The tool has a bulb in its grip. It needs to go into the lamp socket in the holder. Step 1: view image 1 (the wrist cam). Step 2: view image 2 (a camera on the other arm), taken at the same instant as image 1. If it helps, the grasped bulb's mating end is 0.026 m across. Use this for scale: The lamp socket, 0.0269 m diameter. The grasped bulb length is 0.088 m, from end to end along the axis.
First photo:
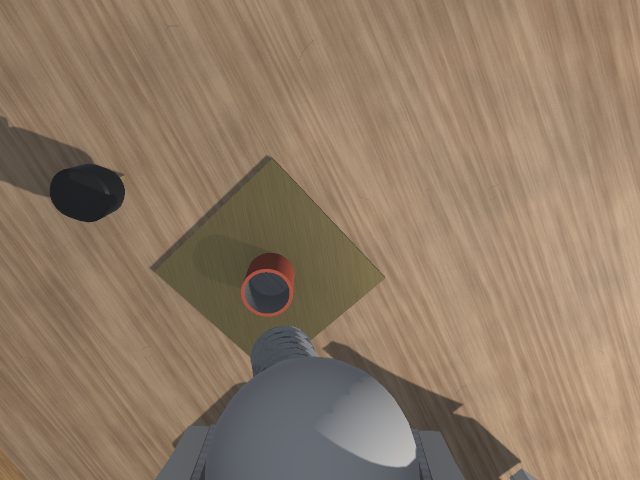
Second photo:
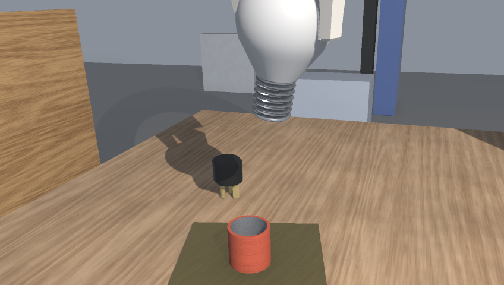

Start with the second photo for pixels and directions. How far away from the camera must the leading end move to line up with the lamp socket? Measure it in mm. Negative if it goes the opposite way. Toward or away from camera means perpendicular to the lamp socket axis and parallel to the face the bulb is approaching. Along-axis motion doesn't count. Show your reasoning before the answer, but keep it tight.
The second photo: leading end at (271, 114), lamp socket at (248, 225)
The first photo: leading end at (282, 352), lamp socket at (267, 293)
Let g be the gap along the axis, d the offset away from the second photo's camera, and s the offset to the right in the second photo
s ≈ 17.3 mm
In the second photo it looks 70.1 mm out along the axis: 0.86 g + 0.51 d - 0.02 s = 70.1
In the first photo it looks 10.8 mm across the axis (right is positive): -0.86 d + 0.51 s = 10.8
Solving: g = 83.3 mm, d = -2.3 mm
Answer: 2.3

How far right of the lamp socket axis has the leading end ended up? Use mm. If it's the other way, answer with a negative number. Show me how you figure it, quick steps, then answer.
Leading end at (271, 114), lamp socket at (248, 225)
Gap along the axis ≈ 83.2 mm
Pushed straight in, it lands at (273, 226)
Its miss has a component of 24.2 px right
Scale that way ≈ 1.4 px/mm
Offset = 24.2 / 1.4 = 17.3 mm
Answer: 17.3

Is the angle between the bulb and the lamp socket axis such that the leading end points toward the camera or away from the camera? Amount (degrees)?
Away, 8°

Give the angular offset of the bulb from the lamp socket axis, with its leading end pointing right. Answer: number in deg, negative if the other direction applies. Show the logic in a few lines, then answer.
Leading end at (271, 114)
50 mm back along its center line: (282, 36)
If it were straight, that would be at (269, 34)
The difference has a component of 12.3 px right
At about 1.67 px/mm, that's 12.3 / 1.67 = 7.4 mm
Its back end leans asin(7.4 / 50) = 9° that way, so its leading end points left
Answer: -9
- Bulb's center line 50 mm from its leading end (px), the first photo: (306, 440)
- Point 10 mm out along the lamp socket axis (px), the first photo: (265, 300)
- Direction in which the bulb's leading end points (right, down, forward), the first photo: [-0.22, -0.27, 0.94]
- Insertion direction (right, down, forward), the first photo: [-0.03, -0.30, 0.95]
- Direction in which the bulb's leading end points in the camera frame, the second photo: [-0.11, 0.89, 0.45]
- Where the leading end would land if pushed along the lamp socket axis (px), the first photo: (289, 275)

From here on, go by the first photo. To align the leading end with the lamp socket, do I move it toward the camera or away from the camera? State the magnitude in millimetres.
Away, 13.2 mm

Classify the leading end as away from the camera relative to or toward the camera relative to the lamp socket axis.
Toward
